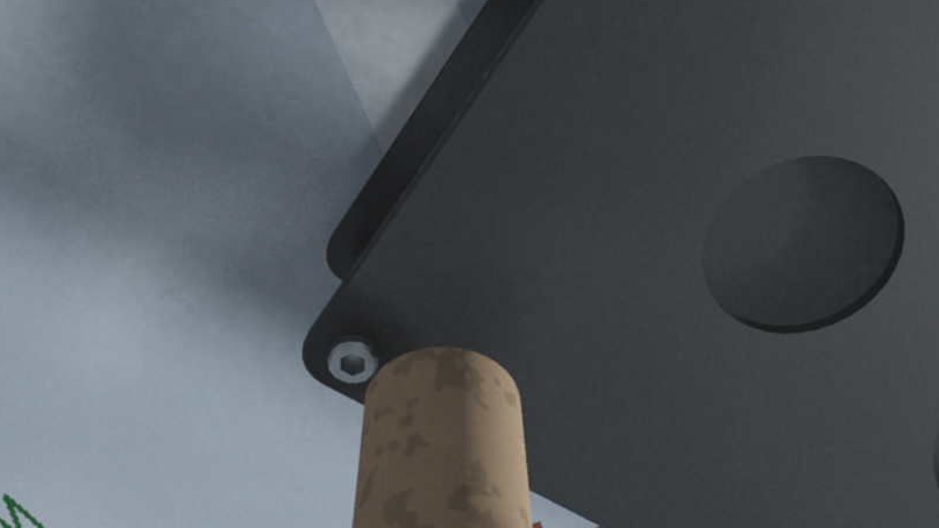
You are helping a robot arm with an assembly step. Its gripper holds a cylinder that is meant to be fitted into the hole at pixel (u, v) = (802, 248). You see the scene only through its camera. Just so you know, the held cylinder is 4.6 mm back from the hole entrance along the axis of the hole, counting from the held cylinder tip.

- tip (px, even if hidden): (442, 392)
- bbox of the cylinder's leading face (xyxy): [385, 348, 499, 432]
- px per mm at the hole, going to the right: 10.0
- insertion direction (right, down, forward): [0.00, -0.41, 0.91]
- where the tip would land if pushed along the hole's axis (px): (442, 366)
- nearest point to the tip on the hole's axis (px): (818, 270)

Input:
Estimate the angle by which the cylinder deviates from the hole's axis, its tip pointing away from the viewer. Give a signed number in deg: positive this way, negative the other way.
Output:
-7.4

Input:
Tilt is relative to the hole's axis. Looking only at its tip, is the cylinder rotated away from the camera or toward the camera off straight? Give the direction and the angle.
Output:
Toward the camera, 7.4°

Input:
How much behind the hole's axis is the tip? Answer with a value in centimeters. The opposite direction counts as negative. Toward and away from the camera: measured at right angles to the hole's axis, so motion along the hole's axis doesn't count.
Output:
+0.1

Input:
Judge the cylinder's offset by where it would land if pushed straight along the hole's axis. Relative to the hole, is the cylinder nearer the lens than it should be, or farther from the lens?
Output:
Farther
